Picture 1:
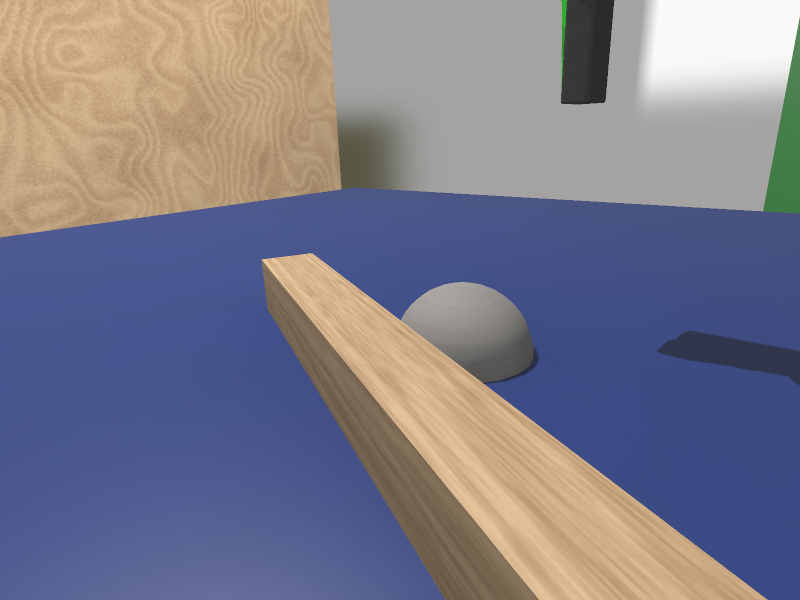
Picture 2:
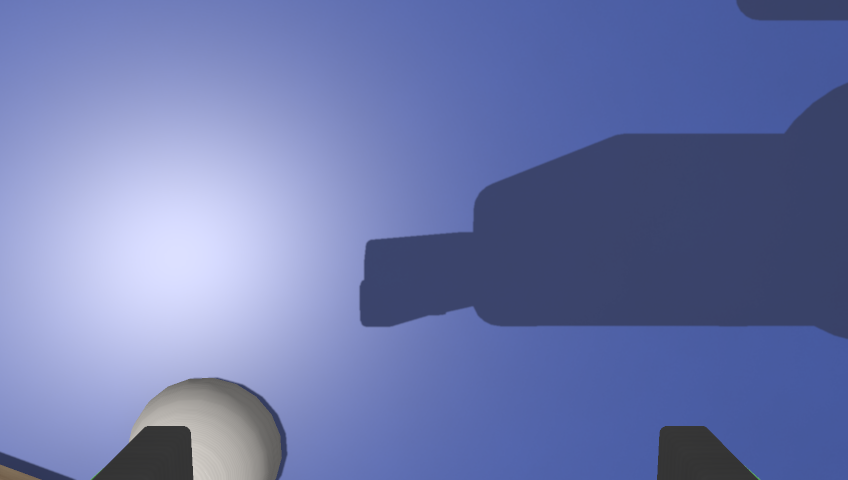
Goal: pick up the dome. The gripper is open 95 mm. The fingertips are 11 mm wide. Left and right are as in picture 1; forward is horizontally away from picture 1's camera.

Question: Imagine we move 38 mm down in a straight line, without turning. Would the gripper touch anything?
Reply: No.
